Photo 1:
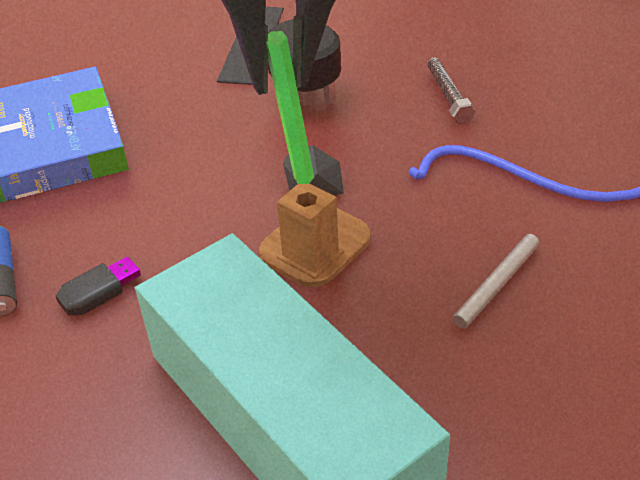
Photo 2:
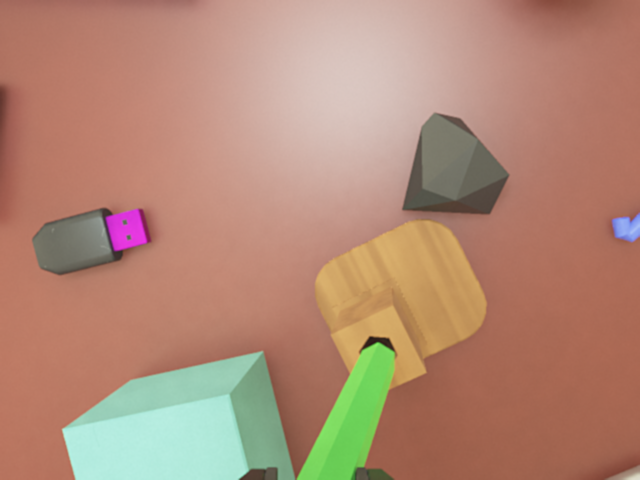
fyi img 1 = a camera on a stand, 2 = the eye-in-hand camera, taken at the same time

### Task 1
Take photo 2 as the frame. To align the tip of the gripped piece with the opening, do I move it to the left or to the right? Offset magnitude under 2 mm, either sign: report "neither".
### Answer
neither
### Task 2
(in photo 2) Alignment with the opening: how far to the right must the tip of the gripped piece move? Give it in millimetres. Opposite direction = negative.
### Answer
-0.2
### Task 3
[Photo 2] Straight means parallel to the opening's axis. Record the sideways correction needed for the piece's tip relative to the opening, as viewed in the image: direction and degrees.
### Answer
Left, 7°
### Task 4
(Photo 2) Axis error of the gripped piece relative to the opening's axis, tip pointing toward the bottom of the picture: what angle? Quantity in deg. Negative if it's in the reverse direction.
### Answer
-4
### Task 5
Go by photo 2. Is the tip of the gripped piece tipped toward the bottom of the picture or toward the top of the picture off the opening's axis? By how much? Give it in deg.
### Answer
up, 4°
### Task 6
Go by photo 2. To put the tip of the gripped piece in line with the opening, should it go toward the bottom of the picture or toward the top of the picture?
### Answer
down
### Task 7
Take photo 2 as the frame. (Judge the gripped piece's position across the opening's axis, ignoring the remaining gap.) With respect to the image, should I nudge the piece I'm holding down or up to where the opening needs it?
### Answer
down
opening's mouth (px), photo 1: (306, 199)
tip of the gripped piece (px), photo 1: (304, 177)
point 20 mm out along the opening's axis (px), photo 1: (304, 165)
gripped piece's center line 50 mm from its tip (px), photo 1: (287, 95)
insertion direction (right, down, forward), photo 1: [0.04, 0.72, 0.70]
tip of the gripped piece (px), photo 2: (378, 360)
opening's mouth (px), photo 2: (378, 353)
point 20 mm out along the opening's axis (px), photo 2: (377, 375)
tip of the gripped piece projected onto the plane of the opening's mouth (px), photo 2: (378, 348)
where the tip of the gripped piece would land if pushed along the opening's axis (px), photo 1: (305, 197)
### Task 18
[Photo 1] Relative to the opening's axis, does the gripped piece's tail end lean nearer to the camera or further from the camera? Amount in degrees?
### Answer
nearer, 7°
